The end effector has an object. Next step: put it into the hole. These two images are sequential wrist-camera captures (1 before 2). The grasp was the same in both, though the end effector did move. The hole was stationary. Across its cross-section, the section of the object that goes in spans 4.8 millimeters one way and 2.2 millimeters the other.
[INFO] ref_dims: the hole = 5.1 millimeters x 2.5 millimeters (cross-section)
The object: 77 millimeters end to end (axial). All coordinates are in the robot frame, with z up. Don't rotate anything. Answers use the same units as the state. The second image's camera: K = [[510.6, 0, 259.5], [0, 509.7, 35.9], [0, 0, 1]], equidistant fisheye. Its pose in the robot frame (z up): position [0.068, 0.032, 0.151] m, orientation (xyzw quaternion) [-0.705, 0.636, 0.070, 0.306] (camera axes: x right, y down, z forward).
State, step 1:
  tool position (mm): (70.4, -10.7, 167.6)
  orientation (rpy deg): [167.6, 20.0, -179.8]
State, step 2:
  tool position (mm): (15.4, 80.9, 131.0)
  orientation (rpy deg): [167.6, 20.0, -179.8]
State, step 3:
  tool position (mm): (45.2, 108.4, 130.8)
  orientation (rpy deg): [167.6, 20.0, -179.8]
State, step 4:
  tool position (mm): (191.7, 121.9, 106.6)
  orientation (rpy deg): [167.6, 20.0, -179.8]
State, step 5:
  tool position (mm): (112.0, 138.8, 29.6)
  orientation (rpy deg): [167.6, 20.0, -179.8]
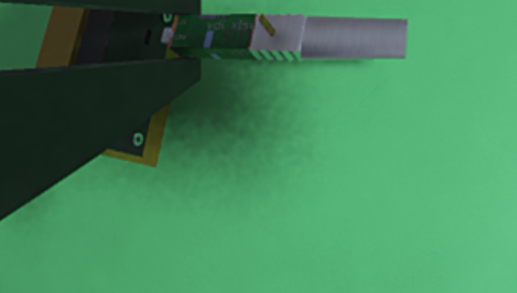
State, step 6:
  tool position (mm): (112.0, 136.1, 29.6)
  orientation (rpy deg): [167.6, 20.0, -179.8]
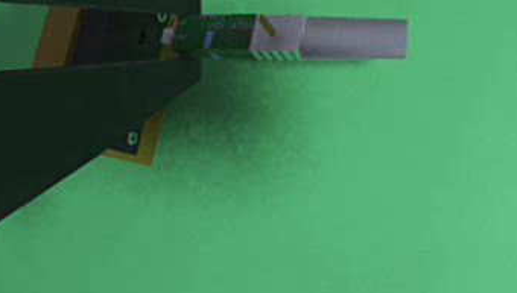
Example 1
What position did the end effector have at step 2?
(15.4, 80.9, 131.0)
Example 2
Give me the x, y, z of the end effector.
(112.0, 136.1, 29.6)
